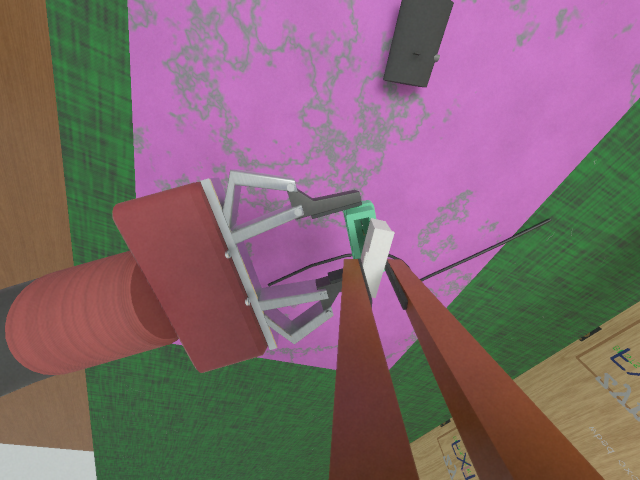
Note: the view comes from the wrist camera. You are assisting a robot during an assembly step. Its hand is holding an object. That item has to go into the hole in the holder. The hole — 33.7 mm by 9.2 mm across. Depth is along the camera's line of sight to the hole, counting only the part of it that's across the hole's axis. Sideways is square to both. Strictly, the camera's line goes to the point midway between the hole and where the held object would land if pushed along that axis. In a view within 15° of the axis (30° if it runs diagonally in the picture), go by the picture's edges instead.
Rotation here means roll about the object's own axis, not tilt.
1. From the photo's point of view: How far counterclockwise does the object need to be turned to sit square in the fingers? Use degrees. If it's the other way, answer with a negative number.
11
